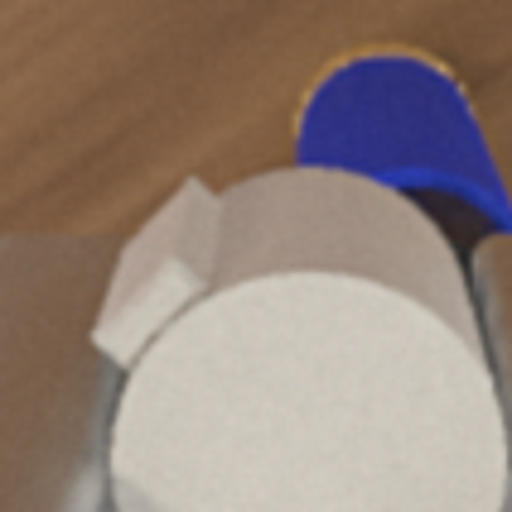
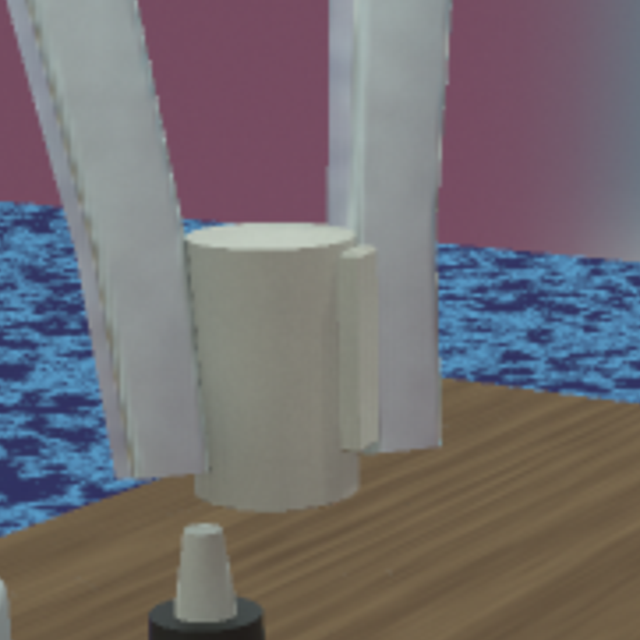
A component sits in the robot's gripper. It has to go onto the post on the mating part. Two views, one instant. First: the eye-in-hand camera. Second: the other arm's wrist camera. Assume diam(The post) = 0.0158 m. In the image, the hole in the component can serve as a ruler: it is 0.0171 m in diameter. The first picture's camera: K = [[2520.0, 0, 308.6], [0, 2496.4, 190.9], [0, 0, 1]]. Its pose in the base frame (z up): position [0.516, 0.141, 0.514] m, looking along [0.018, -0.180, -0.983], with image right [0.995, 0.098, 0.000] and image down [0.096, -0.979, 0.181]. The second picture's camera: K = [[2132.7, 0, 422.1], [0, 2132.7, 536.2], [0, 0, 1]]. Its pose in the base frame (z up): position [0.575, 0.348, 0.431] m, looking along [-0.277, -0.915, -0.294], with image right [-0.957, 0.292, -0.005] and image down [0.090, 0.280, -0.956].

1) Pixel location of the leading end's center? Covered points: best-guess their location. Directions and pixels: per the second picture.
(276, 489)
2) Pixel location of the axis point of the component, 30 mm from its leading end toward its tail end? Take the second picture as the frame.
(270, 244)
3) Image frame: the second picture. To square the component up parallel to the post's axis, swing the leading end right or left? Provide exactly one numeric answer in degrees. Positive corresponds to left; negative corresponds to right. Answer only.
0
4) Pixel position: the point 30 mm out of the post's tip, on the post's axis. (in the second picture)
(194, 288)
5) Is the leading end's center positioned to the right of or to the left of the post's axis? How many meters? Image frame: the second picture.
right, 0.0092 m
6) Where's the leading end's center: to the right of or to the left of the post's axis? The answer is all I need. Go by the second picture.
right
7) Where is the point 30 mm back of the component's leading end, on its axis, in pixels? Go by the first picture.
(309, 458)
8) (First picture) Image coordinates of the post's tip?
(432, 377)
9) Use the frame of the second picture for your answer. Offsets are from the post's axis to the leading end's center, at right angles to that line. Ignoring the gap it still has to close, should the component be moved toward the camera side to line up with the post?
No
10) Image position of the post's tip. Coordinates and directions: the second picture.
(202, 529)
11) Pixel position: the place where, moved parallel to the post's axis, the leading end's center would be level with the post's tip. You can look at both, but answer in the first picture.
(309, 303)
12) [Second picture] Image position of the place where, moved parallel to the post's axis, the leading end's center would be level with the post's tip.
(277, 532)
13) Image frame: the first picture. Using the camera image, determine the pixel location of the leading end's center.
(309, 322)
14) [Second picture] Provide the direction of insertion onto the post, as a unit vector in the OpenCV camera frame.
[0.00, 0.96, 0.29]
